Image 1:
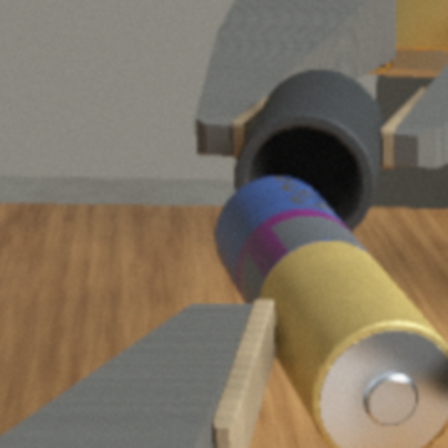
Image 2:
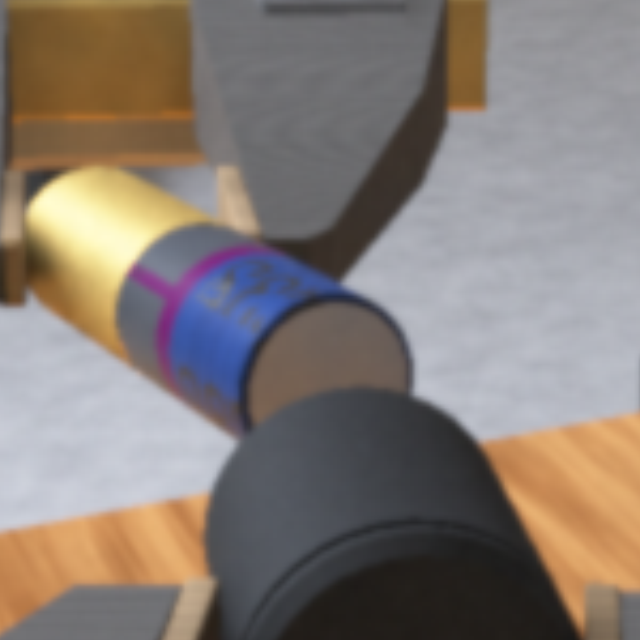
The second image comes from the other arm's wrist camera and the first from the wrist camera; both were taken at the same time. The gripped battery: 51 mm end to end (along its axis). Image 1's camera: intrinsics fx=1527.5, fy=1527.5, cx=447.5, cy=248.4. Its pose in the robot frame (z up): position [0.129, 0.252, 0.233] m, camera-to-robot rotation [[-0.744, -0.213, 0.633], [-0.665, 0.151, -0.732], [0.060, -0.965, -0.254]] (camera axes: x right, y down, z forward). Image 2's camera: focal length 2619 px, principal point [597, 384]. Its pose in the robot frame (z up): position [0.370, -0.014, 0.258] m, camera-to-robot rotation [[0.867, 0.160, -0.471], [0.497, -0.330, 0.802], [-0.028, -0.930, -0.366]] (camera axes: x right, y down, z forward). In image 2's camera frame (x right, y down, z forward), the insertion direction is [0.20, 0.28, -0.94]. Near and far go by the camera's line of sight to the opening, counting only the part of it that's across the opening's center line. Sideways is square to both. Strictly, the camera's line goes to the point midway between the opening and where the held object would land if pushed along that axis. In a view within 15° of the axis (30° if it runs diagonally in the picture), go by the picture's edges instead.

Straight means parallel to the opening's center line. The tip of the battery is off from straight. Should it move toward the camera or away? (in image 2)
toward

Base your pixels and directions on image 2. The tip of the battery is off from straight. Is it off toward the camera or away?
away

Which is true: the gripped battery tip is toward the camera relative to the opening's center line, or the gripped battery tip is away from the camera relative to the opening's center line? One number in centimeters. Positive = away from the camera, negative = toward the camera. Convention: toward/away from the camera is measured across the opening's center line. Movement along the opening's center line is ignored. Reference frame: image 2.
-0.1
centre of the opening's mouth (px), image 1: [304, 182]
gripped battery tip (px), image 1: [272, 232]
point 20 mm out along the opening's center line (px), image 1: [288, 227]
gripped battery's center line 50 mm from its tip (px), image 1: [388, 396]
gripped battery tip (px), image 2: [329, 387]
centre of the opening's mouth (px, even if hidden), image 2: [355, 530]
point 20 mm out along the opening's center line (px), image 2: [323, 436]
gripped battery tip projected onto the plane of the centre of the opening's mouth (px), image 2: [374, 505]
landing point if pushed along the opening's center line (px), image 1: [295, 171]

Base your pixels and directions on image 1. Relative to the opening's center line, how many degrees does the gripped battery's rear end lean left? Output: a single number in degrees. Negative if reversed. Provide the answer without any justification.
-18
